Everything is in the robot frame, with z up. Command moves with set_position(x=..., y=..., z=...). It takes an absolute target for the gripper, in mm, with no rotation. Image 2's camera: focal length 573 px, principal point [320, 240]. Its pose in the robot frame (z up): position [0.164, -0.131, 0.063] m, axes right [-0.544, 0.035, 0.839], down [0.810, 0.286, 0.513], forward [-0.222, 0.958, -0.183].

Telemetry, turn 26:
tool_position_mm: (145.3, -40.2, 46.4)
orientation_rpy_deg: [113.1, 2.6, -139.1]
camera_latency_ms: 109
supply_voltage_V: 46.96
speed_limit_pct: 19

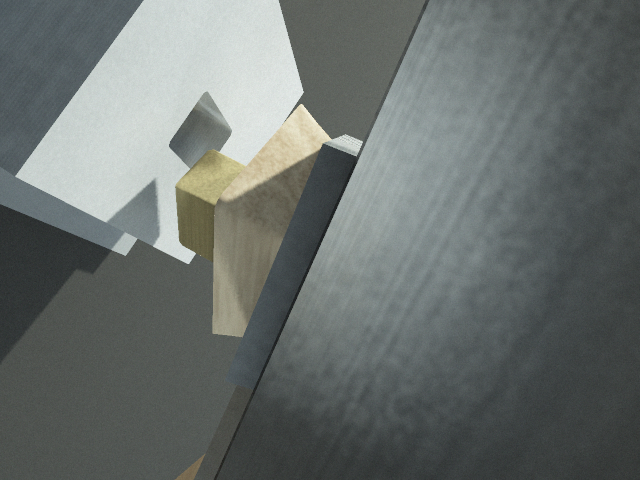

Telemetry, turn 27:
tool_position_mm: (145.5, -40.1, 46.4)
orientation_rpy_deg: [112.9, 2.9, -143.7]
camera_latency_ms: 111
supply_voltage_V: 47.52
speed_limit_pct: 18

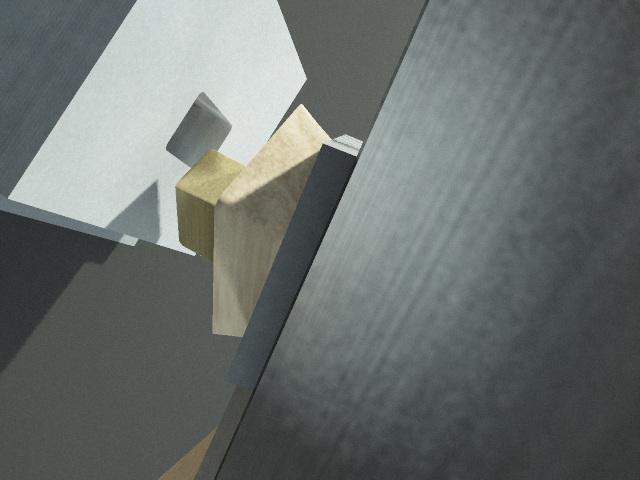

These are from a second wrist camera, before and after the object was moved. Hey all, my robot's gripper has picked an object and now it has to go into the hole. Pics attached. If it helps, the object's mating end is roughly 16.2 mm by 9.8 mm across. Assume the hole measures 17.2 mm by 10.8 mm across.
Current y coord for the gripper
-40.1 mm
